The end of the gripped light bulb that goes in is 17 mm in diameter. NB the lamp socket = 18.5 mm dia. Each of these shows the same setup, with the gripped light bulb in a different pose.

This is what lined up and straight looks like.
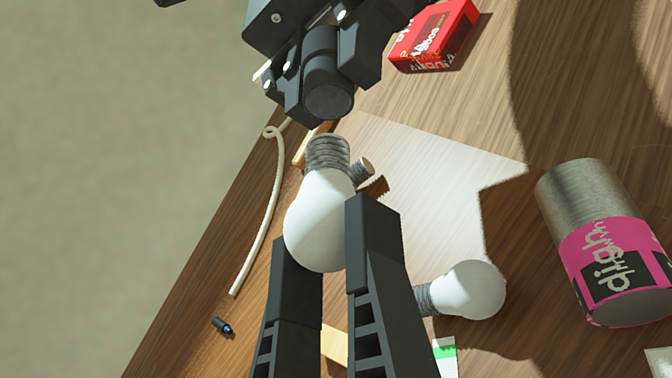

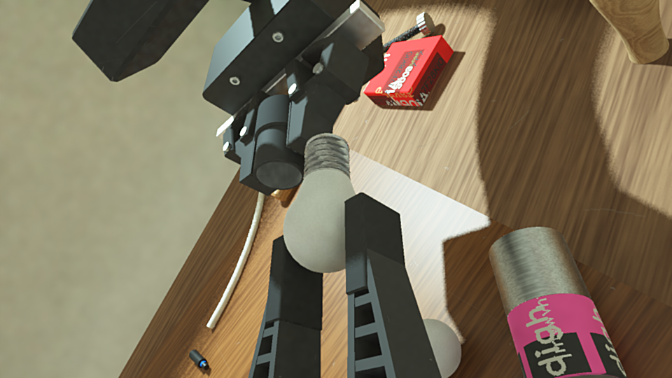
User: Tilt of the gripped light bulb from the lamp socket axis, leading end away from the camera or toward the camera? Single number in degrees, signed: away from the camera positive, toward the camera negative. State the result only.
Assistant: 0
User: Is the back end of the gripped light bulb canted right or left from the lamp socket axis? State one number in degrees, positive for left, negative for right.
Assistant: 0
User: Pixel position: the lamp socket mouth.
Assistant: (279, 175)
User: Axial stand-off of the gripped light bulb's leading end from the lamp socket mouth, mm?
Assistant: 0.2 mm

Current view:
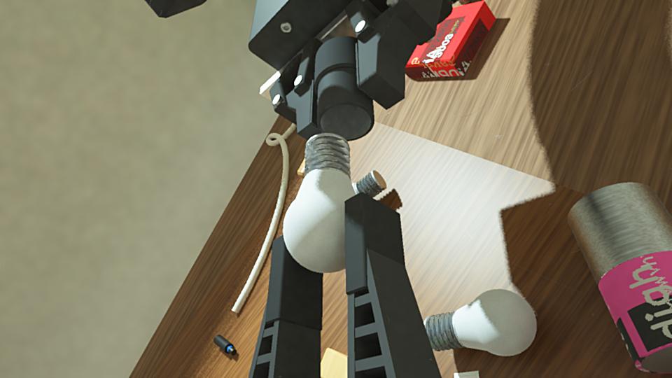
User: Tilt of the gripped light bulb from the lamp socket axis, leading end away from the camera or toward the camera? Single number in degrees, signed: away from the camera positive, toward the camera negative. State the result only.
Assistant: 0
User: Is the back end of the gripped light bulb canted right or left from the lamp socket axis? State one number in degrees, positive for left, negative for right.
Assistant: 0
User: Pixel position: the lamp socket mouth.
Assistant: (345, 123)
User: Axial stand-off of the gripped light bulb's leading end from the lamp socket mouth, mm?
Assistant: 5.6 mm

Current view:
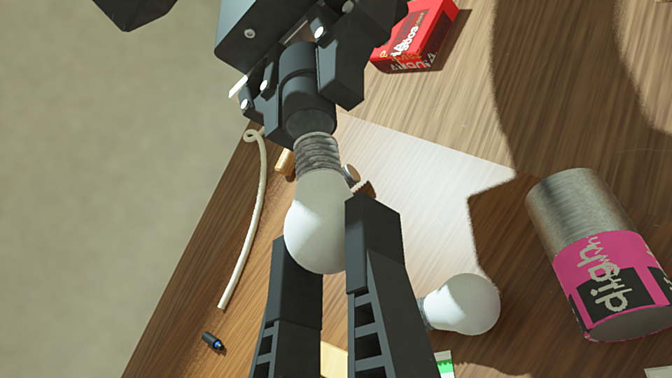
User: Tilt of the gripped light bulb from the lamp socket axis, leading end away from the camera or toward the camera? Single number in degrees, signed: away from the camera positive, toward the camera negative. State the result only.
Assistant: -2
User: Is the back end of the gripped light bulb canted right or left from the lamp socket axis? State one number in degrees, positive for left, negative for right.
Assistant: -4
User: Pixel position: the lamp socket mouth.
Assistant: (310, 126)
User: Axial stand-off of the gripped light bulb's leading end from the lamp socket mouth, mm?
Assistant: 10.7 mm

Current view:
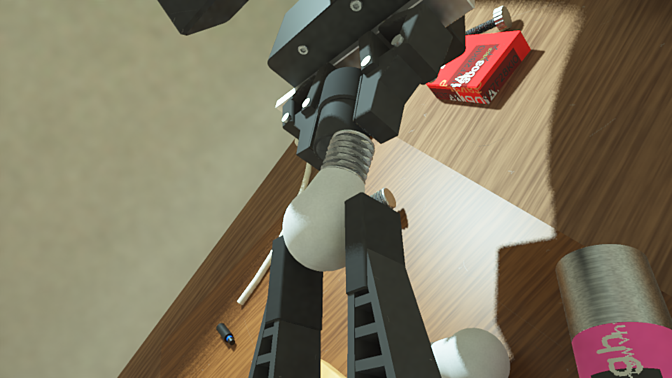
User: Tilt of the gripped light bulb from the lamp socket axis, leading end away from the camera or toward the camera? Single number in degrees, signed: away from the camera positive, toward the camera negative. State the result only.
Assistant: -5
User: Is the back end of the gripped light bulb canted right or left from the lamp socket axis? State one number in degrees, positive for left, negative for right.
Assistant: 7
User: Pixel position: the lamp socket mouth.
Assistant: (340, 152)
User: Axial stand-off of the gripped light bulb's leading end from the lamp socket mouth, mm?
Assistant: 1.3 mm

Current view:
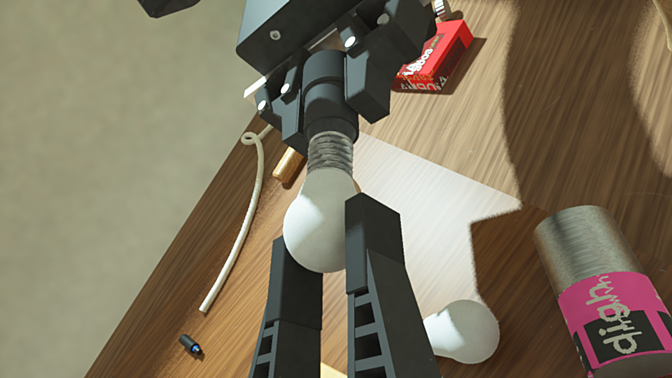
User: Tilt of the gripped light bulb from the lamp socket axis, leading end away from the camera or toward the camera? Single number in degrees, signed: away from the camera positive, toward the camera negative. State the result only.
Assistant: -2
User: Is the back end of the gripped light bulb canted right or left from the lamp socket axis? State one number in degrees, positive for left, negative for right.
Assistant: 2
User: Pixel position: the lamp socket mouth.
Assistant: (331, 134)
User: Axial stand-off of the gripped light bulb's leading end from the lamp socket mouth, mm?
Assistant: 5.0 mm

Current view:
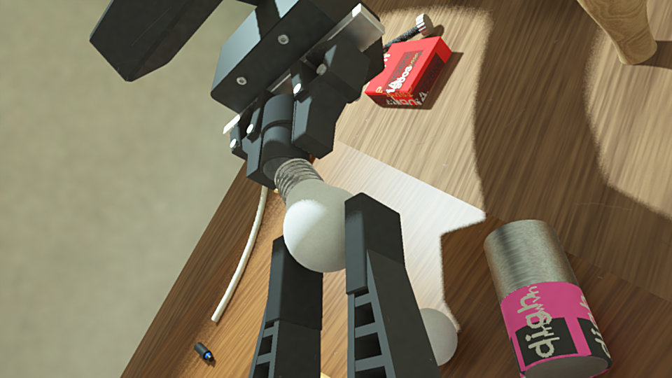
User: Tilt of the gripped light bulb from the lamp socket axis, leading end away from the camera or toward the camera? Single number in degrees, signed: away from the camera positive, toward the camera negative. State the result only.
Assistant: 25
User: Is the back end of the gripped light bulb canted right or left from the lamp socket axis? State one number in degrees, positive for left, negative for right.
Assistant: -19
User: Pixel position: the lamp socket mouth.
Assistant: (284, 170)
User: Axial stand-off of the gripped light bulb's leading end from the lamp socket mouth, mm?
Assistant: 12.5 mm
